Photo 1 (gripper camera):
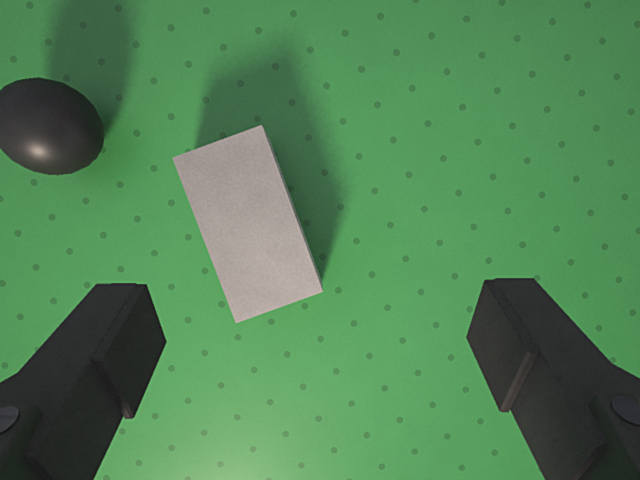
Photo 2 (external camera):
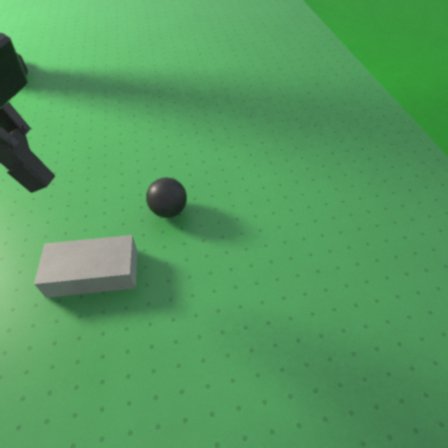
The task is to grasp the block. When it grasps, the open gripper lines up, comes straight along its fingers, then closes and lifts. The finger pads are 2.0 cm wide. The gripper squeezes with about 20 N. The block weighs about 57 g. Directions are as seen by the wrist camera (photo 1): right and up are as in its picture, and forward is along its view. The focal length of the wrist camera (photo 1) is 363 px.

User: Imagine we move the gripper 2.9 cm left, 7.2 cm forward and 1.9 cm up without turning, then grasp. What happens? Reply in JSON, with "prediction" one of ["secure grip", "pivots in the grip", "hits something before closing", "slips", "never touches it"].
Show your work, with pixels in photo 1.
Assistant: Open fingertips: (164, 239) and (339, 237)
Their height above the table: 1.1 cm
Way in: clear.
The fingers overlap it by 1.9 cm from their tips.
Width at the pads: 4.7 cm
Once gripped, the pads press on it head-on.
Weight: about 57 g
Center of mass: (253, 225)
The pads can hold that.
Answer: {"prediction": "secure grip"}
